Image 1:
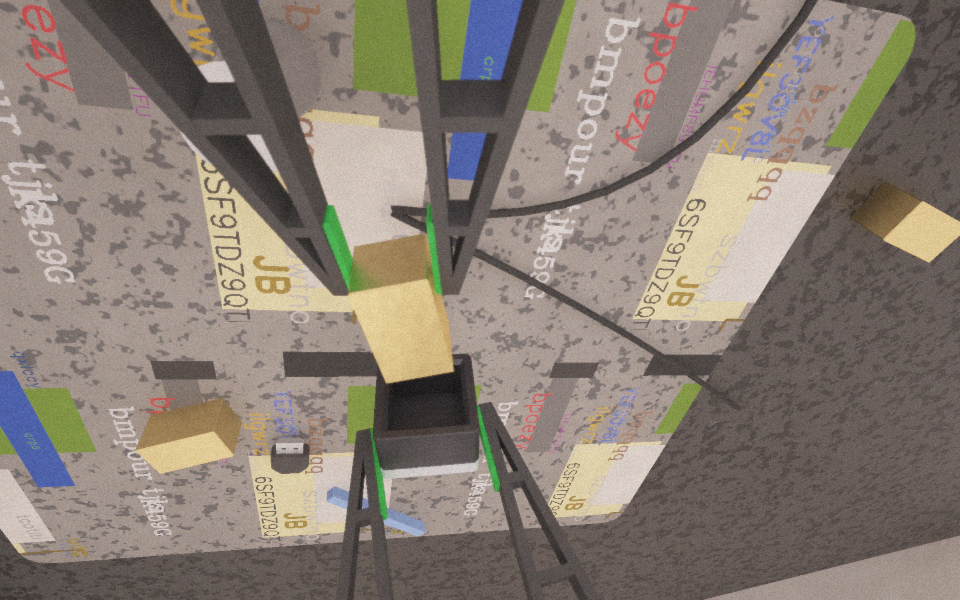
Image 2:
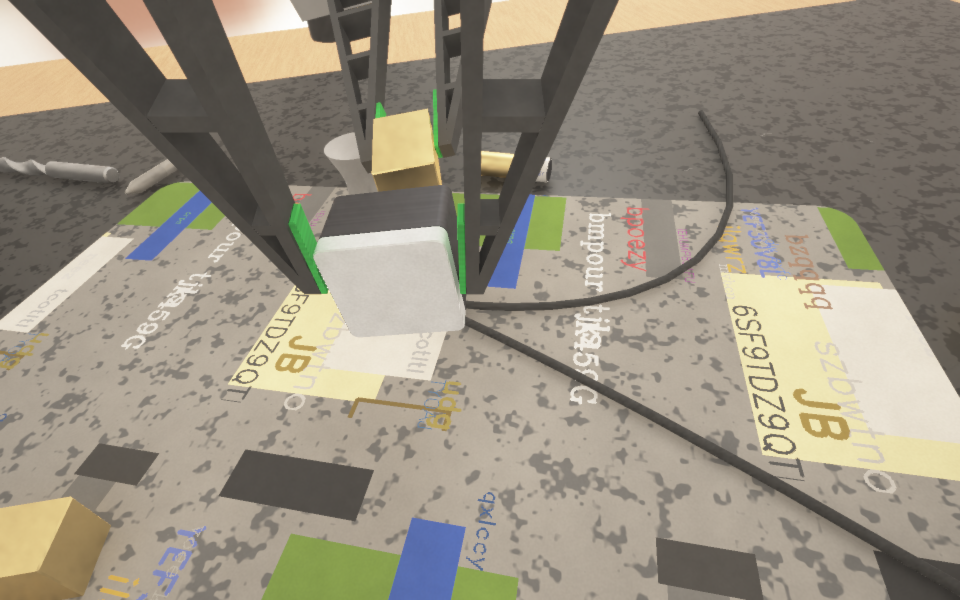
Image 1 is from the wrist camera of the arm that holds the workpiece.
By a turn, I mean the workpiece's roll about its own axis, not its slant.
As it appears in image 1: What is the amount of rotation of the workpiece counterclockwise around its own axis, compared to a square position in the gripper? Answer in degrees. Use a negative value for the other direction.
+6
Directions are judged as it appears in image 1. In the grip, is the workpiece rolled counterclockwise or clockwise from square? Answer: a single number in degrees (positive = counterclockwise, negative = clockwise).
+6
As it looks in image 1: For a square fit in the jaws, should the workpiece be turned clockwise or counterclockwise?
clockwise
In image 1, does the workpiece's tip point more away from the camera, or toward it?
away
